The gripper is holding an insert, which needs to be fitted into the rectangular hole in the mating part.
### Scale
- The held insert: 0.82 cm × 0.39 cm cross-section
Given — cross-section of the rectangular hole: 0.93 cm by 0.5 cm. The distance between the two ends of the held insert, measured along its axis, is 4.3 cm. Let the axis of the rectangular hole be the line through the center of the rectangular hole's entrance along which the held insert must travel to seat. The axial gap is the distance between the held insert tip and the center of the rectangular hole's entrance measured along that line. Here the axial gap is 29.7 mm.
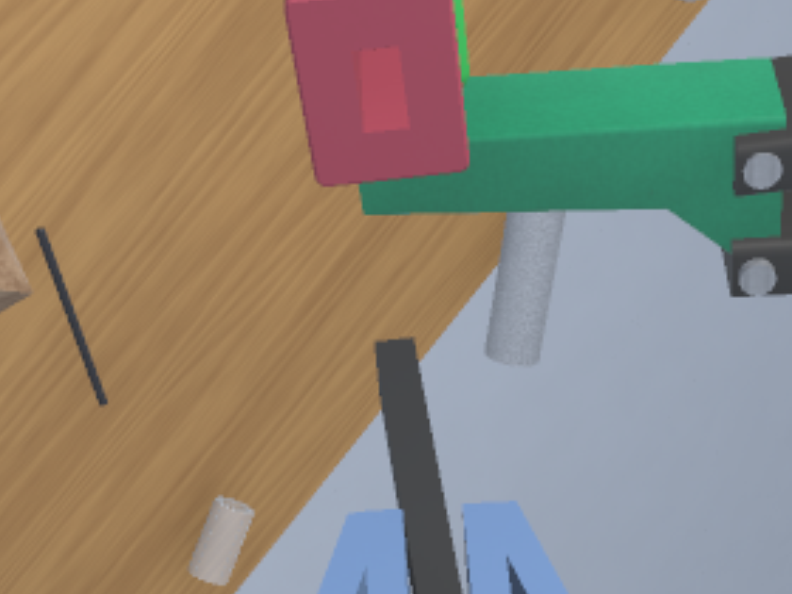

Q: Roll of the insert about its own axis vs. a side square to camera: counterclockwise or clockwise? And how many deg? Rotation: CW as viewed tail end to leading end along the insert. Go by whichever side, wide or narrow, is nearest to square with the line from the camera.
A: 4 degrees clockwise
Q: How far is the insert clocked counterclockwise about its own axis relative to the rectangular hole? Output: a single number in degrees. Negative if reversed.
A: -3
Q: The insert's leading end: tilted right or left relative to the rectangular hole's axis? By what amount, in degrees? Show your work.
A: Leading end at [396, 369]
20 mm back along its center line: [423, 520]
If it were straight, that would be at [404, 500]
The difference has a component of 17.5 px right
At about 10.96 px/mm, that's 17.5 / 10.96 = 1.6 mm
Its tail end leans asin(1.6 / 20) = 5° that way, so its leading end points left
Final answer: 5 degrees left
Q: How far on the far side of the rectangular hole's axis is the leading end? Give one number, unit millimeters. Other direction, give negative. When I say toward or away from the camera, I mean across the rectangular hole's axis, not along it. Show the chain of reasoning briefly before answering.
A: Leading end at [396, 369], rectangular hole at [380, 90]
Gap along the axis ≈ 29.7 mm
Pushed straight in, it lands at [386, 214]
Its miss has a component of 124.1 px farther from the camera
Scale that way ≈ 8.32 px/mm
Offset = 124.1 / 8.32 = 14.9 mm
Final answer: 14.9
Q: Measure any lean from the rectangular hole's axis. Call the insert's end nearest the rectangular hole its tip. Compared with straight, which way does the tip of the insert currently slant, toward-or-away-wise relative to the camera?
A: Toward the camera
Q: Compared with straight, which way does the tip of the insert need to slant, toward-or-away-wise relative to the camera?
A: Away from the camera
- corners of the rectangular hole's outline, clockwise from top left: [351, 51], [398, 46], [409, 128], [363, 133]
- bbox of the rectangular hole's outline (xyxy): [351, 46, 409, 133]
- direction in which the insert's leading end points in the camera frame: [-0.18, -0.78, 0.59]
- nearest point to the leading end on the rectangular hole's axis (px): [390, 238]
